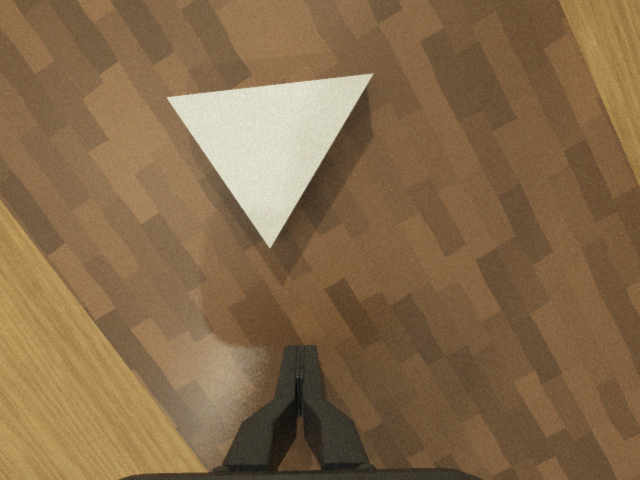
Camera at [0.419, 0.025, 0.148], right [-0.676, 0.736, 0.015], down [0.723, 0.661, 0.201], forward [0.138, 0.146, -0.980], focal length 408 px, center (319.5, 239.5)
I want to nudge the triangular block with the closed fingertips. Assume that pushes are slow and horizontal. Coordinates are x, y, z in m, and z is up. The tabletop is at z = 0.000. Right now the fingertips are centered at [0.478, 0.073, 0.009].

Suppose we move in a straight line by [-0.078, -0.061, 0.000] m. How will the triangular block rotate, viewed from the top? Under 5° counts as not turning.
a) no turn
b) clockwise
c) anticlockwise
c

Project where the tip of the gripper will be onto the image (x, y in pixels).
[323, 85]

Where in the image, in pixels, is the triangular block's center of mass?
[272, 143]

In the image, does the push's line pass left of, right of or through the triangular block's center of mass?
Right of it

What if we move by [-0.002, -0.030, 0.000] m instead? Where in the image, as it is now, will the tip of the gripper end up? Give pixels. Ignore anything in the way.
[243, 309]

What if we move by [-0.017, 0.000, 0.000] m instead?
[333, 332]

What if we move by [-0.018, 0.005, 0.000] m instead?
[343, 340]
